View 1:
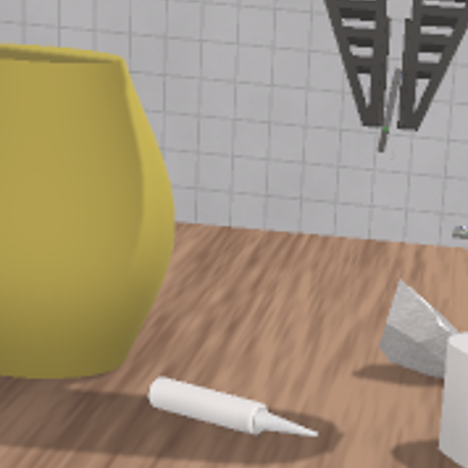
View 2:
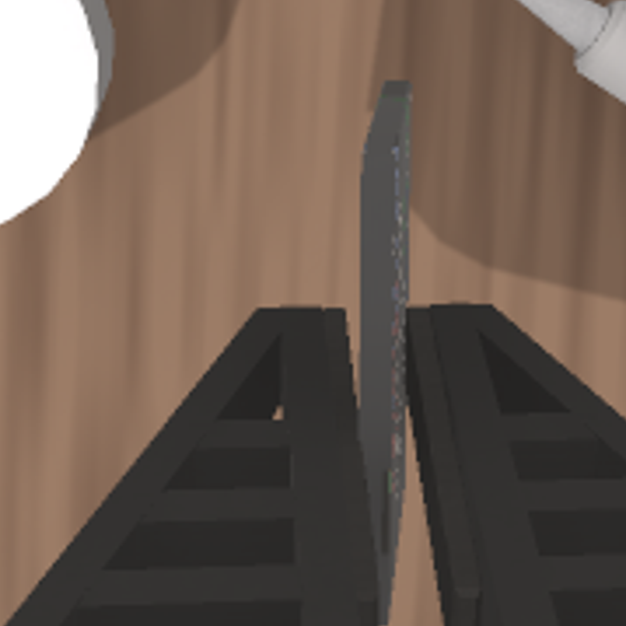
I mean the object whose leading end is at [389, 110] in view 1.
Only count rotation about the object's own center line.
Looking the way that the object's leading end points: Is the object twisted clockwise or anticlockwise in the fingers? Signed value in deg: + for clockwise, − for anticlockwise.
-8
